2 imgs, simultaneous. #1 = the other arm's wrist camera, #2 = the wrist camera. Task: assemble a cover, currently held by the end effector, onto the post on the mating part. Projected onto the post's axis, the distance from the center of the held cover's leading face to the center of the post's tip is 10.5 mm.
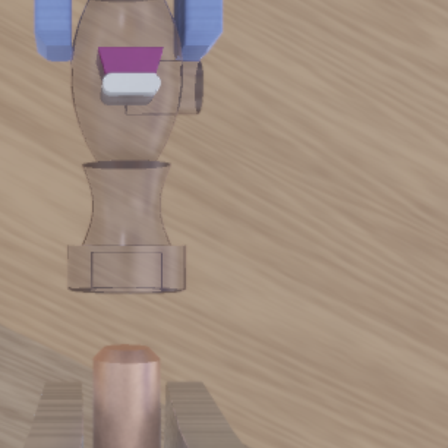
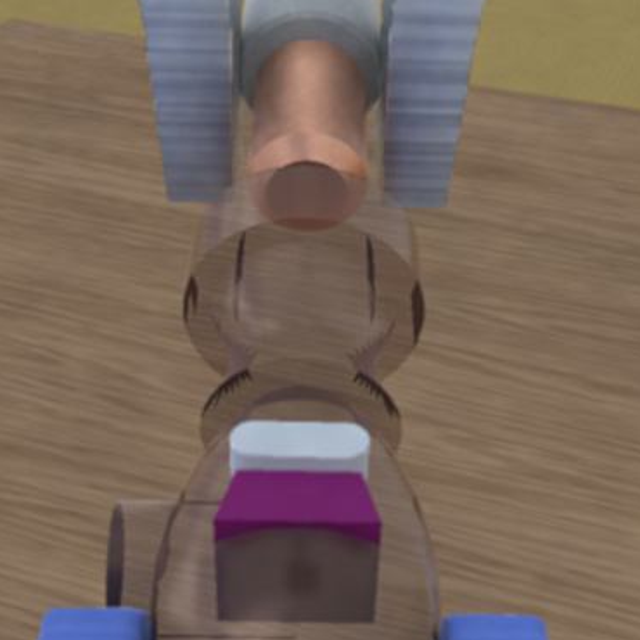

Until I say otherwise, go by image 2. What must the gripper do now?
It's lined up and straight, so slide it straight on.
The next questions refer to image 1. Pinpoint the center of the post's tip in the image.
[126, 347]
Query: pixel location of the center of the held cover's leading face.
[126, 290]
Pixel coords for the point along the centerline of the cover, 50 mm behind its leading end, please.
[126, 19]
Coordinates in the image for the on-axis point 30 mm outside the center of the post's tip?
[126, 184]
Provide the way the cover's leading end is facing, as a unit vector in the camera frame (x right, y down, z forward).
[0.00, 1.00, -0.02]
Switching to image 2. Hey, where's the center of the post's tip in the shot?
[307, 194]
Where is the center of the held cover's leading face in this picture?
[305, 259]
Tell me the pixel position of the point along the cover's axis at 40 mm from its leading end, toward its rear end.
[296, 600]
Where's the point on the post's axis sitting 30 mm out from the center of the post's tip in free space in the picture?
[301, 402]
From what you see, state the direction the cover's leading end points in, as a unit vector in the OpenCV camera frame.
[0.00, -0.65, 0.76]
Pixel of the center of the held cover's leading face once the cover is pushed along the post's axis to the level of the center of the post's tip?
[307, 194]
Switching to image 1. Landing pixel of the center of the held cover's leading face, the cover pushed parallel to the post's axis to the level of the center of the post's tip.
[126, 347]
